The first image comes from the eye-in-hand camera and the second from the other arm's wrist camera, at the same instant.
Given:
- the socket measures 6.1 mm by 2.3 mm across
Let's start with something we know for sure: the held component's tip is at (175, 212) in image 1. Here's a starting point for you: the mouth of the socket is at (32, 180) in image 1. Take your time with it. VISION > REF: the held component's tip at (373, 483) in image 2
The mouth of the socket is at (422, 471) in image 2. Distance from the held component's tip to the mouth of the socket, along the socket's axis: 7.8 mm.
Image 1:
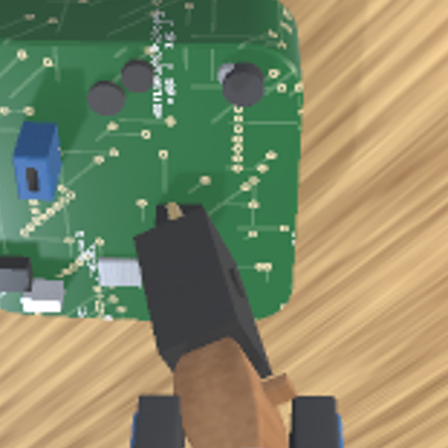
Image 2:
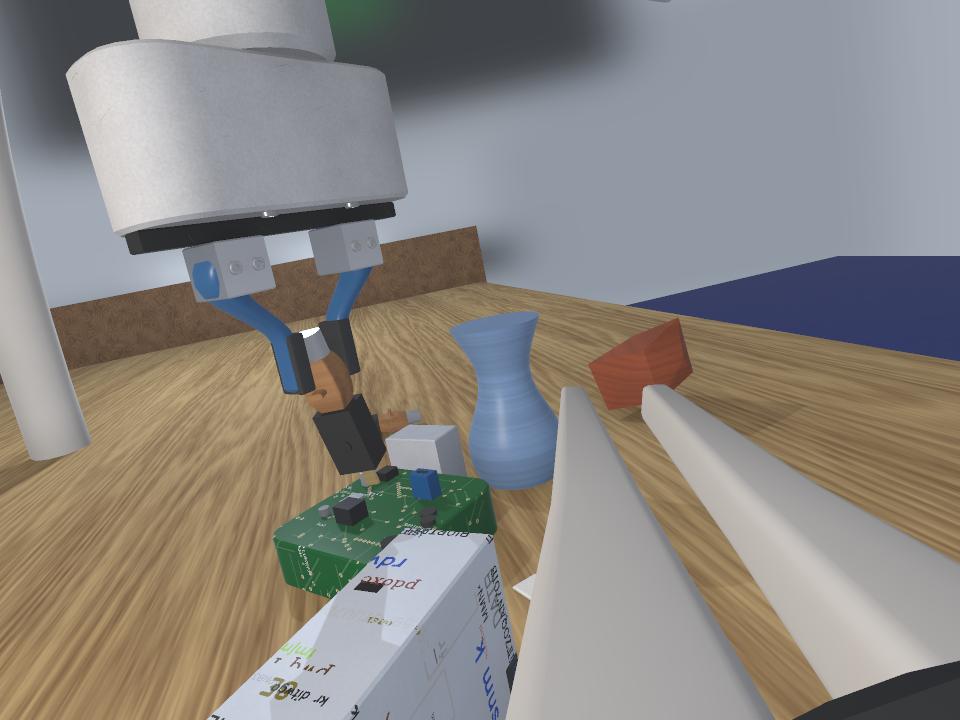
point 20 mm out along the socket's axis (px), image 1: (12, 253)
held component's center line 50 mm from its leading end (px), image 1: (237, 435)
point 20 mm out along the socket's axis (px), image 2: (412, 428)
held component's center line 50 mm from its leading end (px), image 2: (322, 373)
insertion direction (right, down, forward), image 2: [0.19, 0.96, 0.20]
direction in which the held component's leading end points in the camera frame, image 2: [0.31, 0.87, 0.37]
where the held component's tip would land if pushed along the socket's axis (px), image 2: (378, 501)
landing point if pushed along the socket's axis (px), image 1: (178, 184)

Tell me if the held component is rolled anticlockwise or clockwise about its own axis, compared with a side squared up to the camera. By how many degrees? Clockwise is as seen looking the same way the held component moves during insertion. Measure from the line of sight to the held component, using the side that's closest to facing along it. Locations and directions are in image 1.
Hard to tell from this view: probably between 4.0° anticlockwise and 34.0° anticlockwise. I'd look again from closer, or from another side.

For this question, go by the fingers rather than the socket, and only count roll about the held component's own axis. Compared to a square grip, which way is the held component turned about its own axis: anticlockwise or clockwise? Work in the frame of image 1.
anticlockwise

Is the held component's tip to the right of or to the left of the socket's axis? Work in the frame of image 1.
right

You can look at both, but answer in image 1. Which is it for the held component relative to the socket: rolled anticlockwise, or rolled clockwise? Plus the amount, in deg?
Hard to tell from this view: probably between 3.0° clockwise and 26.0° anticlockwise. I'd look again from closer, or from another side.

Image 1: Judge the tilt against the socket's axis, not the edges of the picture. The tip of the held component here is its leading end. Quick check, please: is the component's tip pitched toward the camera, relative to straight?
No

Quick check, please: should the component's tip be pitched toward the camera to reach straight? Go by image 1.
Yes
